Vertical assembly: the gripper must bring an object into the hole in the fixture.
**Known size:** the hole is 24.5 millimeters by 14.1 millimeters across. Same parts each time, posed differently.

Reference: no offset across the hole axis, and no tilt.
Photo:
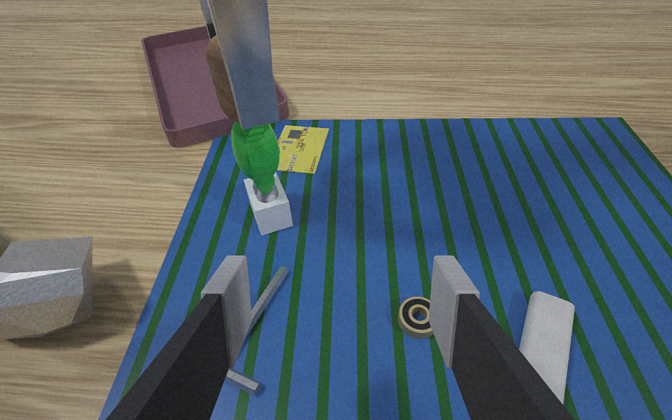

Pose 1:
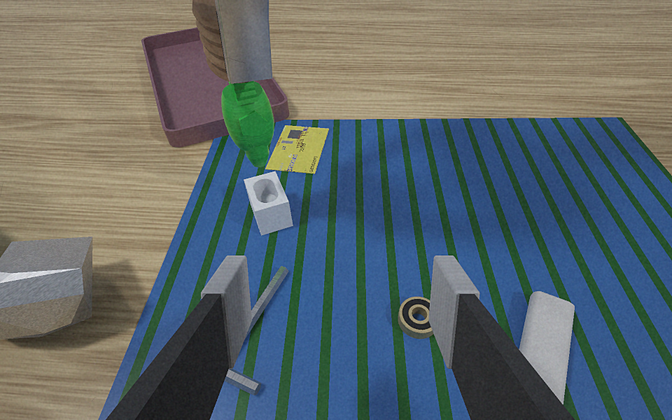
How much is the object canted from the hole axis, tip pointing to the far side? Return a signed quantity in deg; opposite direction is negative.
0.0
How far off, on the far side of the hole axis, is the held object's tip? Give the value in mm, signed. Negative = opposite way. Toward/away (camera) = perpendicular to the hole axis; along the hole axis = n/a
0.0
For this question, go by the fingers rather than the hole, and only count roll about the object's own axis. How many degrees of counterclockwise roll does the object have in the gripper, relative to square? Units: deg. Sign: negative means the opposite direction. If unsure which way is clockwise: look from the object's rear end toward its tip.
0.0
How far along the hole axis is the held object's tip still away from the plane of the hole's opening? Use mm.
25.8 mm

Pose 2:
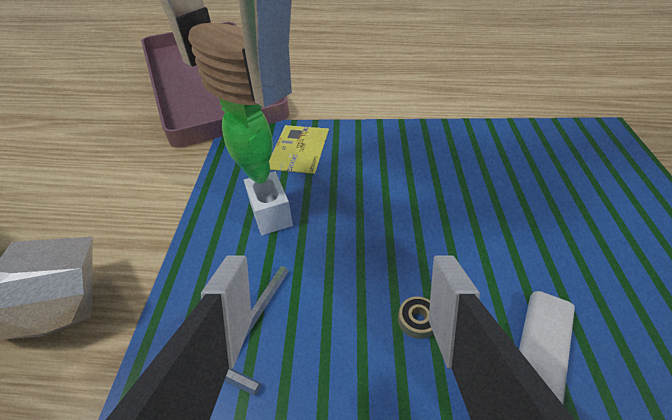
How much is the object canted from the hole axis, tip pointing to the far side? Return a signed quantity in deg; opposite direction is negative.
-1.8
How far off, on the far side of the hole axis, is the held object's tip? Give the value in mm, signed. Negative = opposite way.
5.2
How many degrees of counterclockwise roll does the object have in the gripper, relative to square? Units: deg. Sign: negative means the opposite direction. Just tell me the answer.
-3.1
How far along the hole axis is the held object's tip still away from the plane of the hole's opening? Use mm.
8.0 mm

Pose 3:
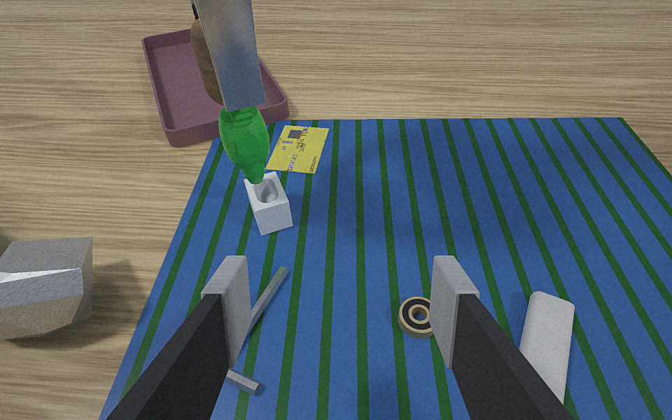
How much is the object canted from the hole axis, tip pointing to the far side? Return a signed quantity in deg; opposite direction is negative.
-1.2
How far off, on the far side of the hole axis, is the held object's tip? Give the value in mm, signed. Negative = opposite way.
-0.2
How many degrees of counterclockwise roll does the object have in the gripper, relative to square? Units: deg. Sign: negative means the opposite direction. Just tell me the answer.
0.0
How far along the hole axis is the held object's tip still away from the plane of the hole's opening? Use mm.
13.1 mm

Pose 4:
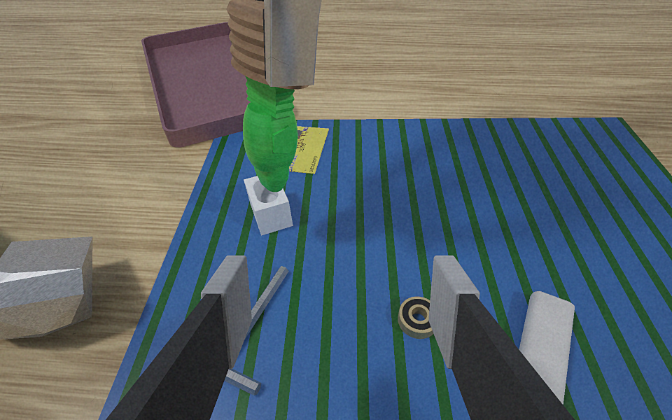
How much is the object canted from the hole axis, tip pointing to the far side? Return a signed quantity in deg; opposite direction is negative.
-8.0
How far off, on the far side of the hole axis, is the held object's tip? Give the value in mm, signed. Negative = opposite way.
-27.3
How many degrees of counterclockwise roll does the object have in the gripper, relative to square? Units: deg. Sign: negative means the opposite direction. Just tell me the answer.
17.9
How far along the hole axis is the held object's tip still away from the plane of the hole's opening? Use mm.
27.1 mm

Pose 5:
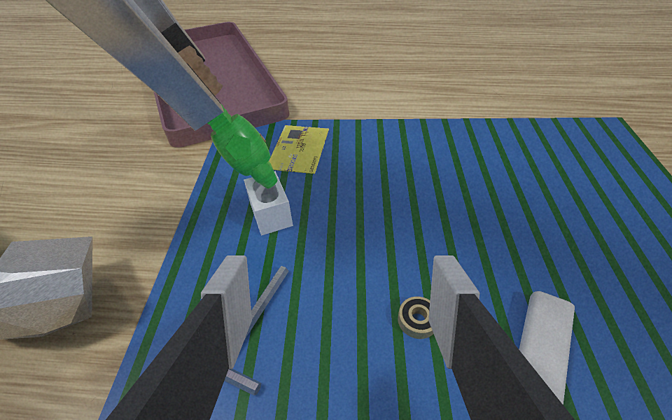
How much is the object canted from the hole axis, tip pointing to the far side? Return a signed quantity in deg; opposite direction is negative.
-20.0
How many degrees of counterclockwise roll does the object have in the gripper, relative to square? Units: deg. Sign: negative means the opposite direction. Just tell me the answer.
4.7
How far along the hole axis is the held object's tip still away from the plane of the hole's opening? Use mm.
6.3 mm

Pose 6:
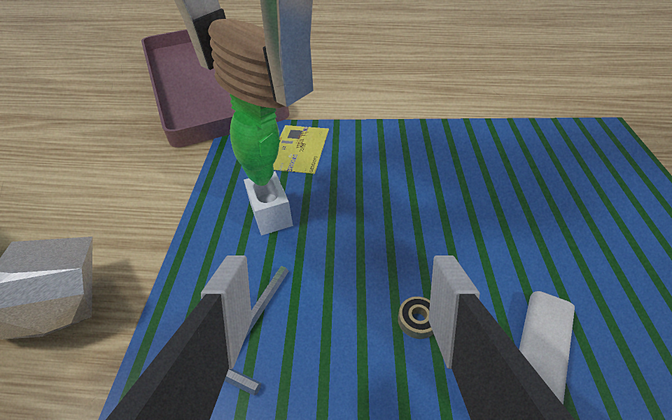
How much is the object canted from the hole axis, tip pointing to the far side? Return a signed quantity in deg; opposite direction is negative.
-0.1
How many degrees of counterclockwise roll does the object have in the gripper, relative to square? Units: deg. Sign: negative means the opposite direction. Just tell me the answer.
-1.7
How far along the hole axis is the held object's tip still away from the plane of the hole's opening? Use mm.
10.2 mm

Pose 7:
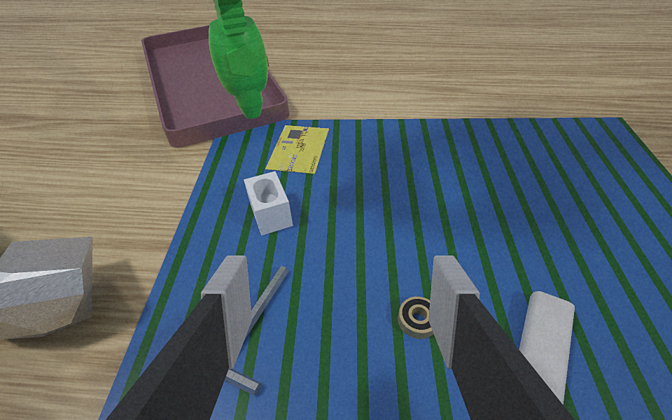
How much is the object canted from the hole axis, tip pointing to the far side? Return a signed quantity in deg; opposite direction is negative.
-2.1
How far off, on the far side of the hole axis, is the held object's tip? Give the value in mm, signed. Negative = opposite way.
1.0
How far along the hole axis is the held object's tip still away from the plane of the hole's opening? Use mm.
58.7 mm
